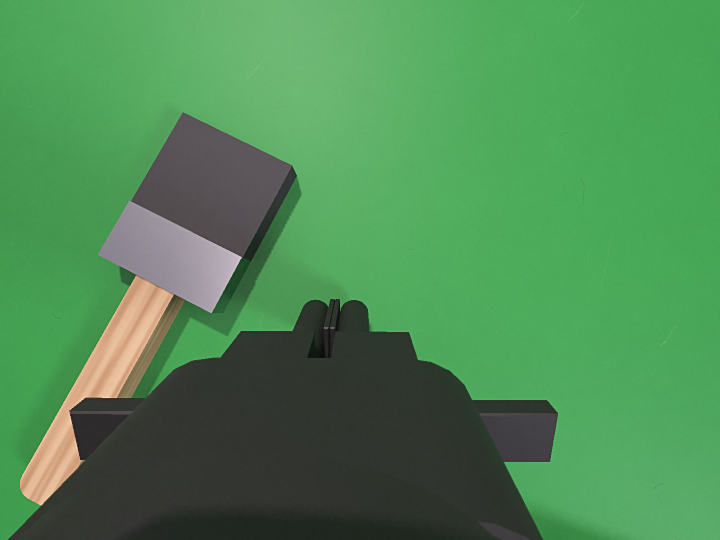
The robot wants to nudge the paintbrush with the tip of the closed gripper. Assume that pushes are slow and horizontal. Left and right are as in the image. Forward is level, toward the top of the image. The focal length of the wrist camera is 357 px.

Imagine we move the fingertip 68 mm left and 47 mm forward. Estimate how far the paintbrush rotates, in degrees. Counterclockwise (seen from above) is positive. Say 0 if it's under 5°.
29

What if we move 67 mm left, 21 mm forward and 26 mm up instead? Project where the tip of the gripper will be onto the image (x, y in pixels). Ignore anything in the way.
(147, 262)

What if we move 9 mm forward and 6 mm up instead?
(334, 297)
